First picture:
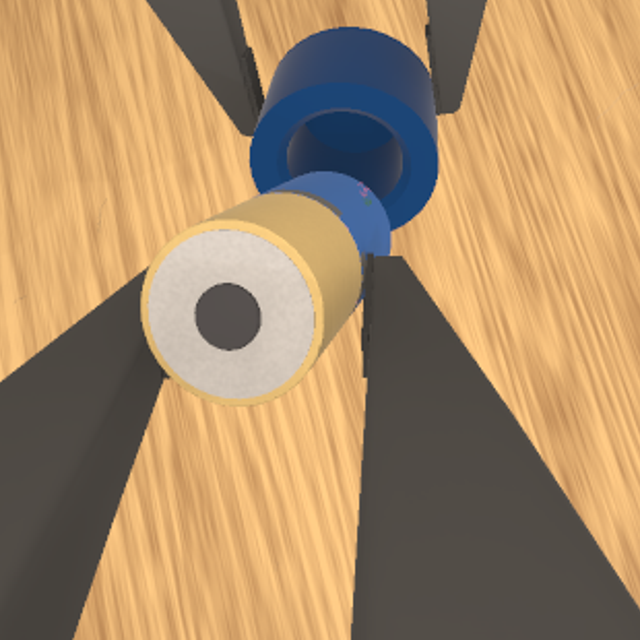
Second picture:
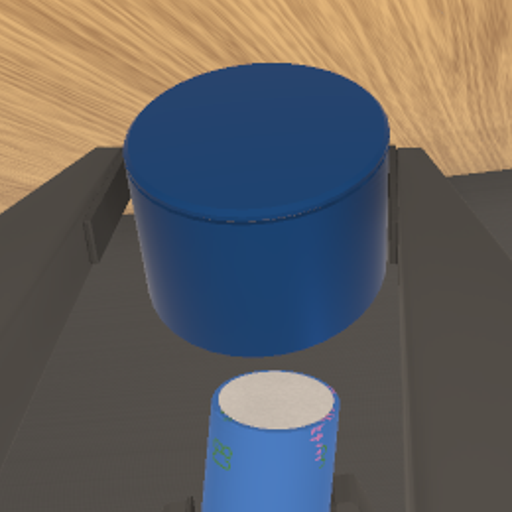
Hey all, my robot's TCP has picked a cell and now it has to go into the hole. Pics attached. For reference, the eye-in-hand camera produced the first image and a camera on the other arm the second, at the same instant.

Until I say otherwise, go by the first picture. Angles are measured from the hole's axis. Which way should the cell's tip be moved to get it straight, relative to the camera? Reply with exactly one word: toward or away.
toward
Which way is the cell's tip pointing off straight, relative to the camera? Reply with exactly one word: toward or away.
away
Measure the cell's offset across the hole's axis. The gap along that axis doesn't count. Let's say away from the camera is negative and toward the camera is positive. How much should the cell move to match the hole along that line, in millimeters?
-5.3 mm
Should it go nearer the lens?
No
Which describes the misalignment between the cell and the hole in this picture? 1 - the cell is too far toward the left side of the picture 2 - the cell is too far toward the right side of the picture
1
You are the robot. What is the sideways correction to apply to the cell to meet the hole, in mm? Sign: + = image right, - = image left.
+1.5 mm
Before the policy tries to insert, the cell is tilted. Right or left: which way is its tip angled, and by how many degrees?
Right, 13 degrees
